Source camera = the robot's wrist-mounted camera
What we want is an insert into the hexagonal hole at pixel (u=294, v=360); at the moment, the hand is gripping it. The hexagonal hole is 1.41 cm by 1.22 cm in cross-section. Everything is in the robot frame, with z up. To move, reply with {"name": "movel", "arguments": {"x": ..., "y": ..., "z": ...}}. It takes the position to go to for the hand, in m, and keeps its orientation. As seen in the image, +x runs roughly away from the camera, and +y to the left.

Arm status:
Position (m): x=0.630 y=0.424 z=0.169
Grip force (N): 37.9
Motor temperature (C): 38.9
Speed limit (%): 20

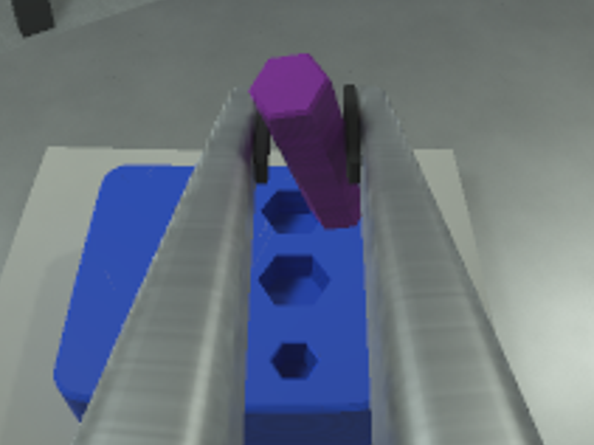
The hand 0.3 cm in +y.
{"name": "movel", "arguments": {"x": 0.630, "y": 0.427, "z": 0.169}}
